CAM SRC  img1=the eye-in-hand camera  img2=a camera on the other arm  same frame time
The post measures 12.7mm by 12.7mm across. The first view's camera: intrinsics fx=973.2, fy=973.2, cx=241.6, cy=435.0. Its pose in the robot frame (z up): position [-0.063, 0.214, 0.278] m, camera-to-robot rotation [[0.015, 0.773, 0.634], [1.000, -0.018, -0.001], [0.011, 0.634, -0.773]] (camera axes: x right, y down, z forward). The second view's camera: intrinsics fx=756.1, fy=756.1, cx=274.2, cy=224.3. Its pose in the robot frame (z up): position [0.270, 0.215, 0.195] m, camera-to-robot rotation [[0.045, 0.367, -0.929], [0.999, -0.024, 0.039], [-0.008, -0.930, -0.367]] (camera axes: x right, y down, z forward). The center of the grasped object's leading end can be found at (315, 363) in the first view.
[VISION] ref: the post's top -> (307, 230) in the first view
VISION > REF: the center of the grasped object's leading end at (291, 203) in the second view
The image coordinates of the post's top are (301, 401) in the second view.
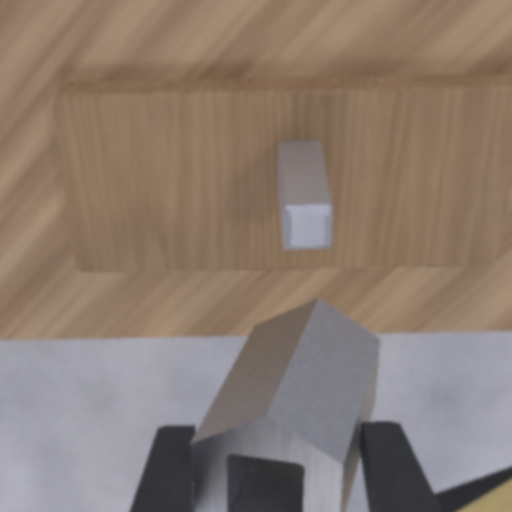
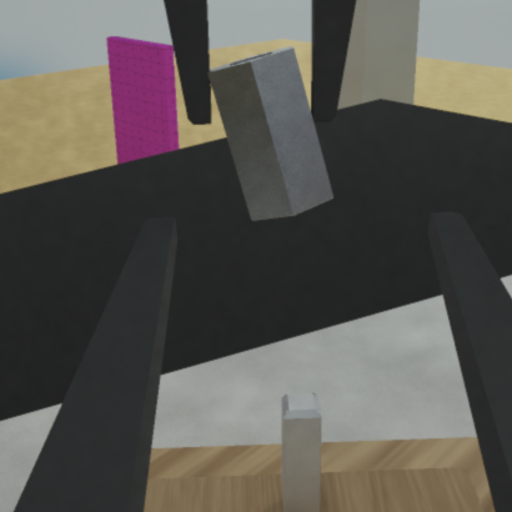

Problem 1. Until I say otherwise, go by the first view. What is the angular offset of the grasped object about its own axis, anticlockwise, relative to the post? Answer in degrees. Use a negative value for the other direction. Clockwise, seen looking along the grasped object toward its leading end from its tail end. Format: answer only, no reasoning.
0

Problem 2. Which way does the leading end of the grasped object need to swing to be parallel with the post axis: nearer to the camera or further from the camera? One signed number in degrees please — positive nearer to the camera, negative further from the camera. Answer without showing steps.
9

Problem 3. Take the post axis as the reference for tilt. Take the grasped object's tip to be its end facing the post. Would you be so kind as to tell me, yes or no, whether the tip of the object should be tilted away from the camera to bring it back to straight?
No

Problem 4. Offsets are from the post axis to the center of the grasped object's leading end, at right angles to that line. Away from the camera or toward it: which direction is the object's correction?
Away from the camera.

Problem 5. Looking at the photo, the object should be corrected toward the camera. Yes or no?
No

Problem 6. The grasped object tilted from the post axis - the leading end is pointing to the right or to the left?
right

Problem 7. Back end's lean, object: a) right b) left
b
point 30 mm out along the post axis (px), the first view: (315, 290)
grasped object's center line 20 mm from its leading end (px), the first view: (295, 413)
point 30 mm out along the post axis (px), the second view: (301, 322)
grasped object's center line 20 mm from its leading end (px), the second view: (273, 141)
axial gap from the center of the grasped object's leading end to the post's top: 68.3 mm
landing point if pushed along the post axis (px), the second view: (291, 392)
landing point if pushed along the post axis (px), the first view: (297, 210)
